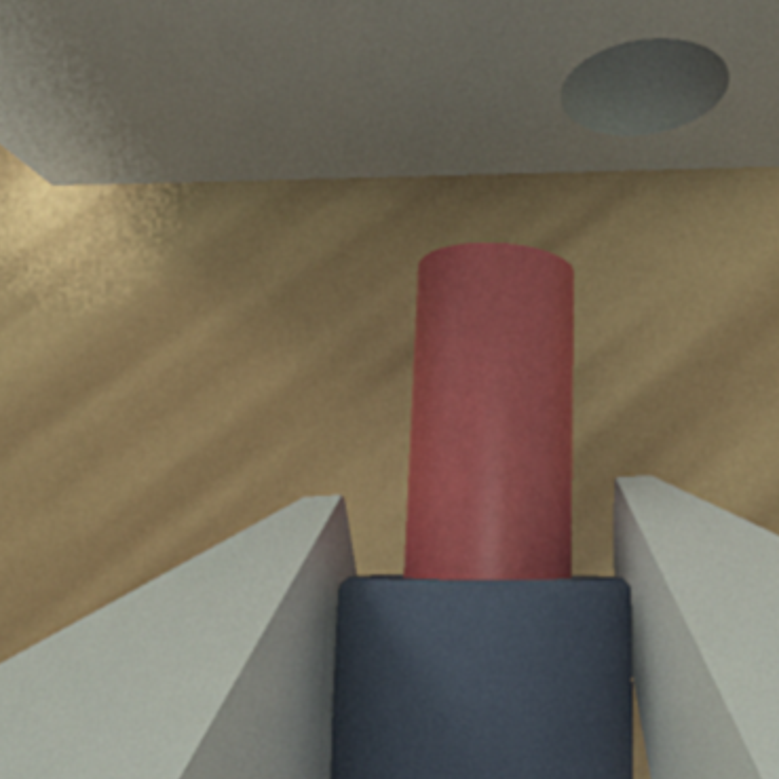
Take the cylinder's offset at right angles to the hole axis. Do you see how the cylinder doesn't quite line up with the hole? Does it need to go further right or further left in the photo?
It needs to go further right.

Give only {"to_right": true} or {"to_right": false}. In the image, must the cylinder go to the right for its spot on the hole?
{"to_right": true}

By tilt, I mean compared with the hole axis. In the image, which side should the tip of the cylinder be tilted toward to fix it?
Left

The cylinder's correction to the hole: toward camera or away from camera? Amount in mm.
Toward camera, 2.5 mm.

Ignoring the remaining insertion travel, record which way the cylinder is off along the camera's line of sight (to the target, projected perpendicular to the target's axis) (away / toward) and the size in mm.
Away, 2.5 mm

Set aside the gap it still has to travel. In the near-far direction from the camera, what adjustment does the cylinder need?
Move it nearer the camera.
